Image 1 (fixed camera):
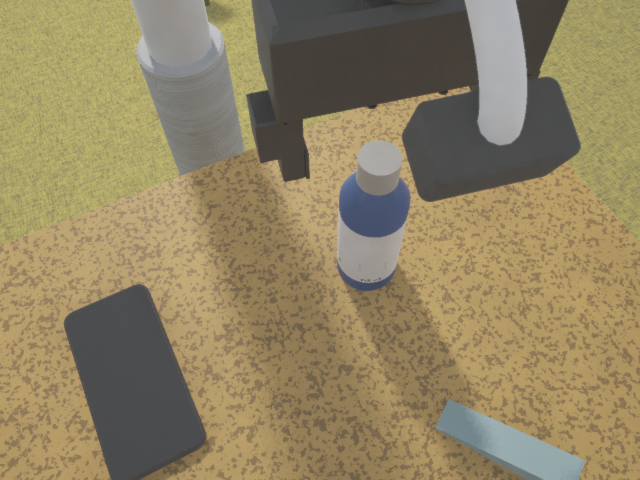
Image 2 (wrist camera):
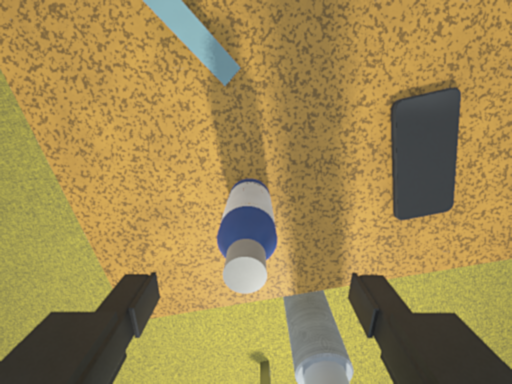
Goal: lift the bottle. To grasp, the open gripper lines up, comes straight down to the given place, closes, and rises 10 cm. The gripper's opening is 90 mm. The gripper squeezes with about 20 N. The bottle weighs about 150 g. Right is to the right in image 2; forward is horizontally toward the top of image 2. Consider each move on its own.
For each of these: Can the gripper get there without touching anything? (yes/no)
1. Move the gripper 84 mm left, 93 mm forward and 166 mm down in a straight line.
yes
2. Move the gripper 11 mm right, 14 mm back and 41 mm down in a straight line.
yes
